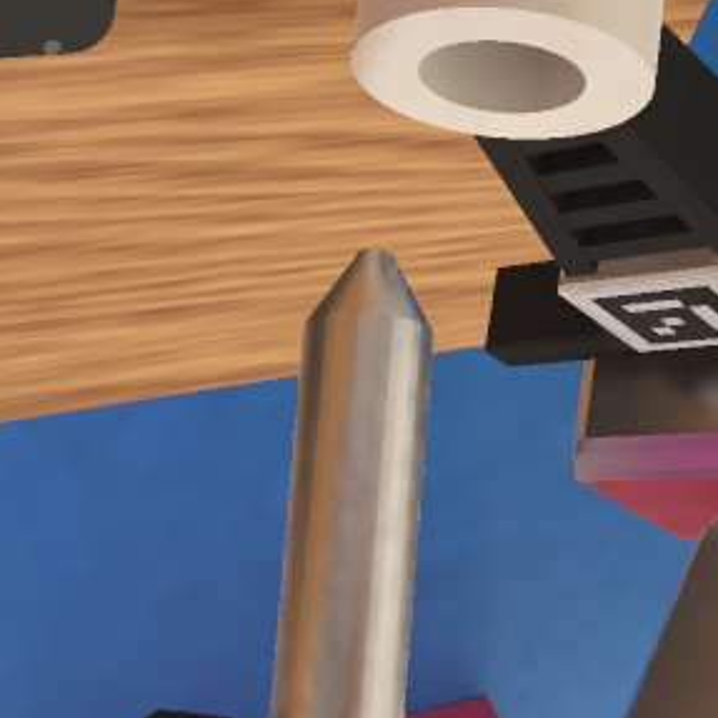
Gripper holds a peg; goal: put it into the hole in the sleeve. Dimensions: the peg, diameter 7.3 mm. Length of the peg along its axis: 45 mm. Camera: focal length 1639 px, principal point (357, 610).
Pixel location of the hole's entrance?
(501, 78)

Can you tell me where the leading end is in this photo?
(375, 254)

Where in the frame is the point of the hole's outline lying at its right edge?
(585, 88)

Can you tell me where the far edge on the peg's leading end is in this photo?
(375, 259)

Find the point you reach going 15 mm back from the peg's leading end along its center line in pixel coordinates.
(353, 518)

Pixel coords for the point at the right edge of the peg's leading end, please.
(392, 255)

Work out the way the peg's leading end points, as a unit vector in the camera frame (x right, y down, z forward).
[0.08, -0.99, 0.09]

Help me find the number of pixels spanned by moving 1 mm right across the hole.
18.1

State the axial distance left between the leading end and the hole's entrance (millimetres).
10 mm

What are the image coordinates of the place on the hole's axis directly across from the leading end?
(481, 252)

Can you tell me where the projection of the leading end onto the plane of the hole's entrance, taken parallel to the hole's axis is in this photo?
(396, 85)

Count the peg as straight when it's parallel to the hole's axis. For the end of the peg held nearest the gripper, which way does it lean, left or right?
right

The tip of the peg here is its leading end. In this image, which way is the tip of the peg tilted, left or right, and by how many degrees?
Left, 2 degrees

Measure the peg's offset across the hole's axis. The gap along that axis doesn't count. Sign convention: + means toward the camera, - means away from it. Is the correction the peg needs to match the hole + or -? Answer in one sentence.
The correction is +.

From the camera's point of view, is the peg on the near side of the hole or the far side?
The far side.
